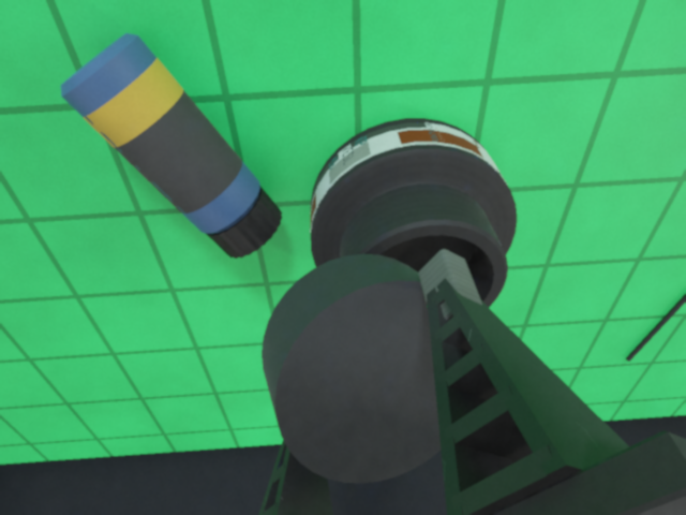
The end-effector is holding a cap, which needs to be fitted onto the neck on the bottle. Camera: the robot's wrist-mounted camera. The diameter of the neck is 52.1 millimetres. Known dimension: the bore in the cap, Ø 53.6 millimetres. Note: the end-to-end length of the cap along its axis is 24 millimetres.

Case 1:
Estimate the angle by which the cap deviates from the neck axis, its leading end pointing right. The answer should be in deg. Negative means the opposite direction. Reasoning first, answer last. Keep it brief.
Leading end at [356, 344]
20 mm back along its center line: [381, 378]
If it were straight, that would be at [361, 404]
The difference has a component of 24.3 px right
At about 3.74 px/mm, that's 24.3 / 3.74 = 6.5 mm
Its back end leans asin(6.5 / 20) = 19° that way, so its leading end points left
Answer: -19

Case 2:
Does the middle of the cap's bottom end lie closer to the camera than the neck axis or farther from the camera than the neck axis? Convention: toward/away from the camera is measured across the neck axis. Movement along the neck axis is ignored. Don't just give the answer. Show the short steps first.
Leading end at [356, 344], neck at [425, 288]
Gap along the axis ≈ 13.6 mm
Pushed straight on, it lands at [352, 310]
Its miss has a component of 10.1 px farther from the camera
Scale that way ≈ 2.11 px/mm
Offset = 10.1 / 2.11 = 4.8 mm
Answer: farther

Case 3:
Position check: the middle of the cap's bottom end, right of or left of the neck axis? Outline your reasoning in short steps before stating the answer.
Leading end at [356, 344], neck at [425, 288]
Gap along the axis ≈ 13.6 mm
Pushed straight on, it lands at [352, 310]
Its miss has a component of 75.7 px left
Scale that way ≈ 3.12 px/mm
Offset = 75.7 / 3.12 = 24.3 mm
Answer: left

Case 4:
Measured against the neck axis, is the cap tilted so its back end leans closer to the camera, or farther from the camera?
closer
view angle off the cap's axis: 33 degrees
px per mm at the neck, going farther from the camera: 2.2
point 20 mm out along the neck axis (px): [439, 338]
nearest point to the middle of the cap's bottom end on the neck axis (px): [434, 321]
